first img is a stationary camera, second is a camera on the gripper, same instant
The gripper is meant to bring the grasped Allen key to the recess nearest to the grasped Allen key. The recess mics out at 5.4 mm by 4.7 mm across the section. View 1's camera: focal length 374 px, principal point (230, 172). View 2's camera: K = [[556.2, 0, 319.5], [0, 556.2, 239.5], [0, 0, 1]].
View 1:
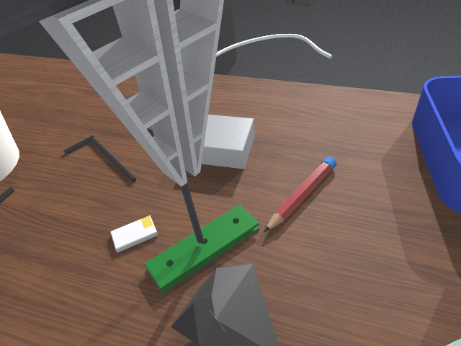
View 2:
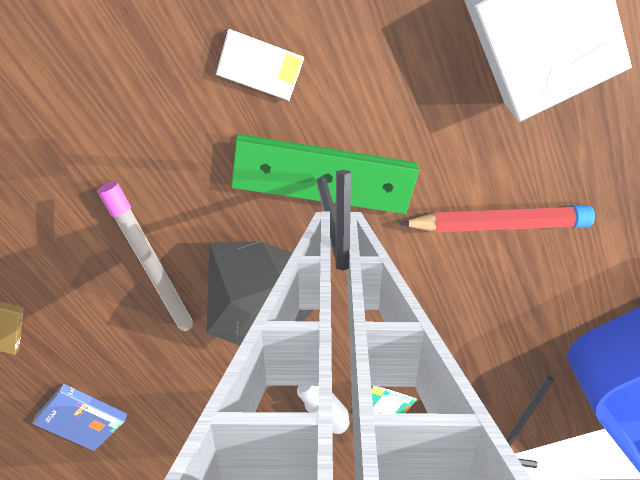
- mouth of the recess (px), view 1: (204, 241)
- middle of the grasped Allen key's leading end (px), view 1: (200, 241)
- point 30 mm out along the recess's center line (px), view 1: (197, 214)
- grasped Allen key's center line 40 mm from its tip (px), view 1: (187, 196)
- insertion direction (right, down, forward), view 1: [0.08, 0.70, 0.71]
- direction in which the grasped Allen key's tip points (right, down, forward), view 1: [0.16, 0.81, 0.57]
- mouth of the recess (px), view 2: (327, 178)
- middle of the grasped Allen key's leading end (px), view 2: (321, 181)
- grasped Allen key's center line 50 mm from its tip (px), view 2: (332, 223)
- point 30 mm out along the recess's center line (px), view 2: (328, 213)
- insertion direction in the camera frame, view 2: [-0.01, -0.56, 0.83]
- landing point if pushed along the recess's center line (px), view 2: (321, 178)
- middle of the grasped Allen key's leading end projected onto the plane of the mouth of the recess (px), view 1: (201, 243)
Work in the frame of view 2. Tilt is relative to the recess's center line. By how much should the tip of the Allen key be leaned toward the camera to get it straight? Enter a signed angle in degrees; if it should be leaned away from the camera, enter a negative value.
10°
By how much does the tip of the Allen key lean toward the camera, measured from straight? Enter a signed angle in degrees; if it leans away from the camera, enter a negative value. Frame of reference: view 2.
-10°
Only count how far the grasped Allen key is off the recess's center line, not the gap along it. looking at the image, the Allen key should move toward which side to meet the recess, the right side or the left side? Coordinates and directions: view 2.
the right side
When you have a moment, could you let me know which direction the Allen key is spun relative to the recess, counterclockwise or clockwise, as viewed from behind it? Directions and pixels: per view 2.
Counterclockwise
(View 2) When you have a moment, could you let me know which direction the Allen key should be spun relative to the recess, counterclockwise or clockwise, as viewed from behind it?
Clockwise
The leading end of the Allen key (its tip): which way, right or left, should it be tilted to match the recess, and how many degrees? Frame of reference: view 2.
Right, 4°
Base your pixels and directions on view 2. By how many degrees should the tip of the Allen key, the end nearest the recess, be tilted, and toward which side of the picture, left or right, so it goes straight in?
4° to the right
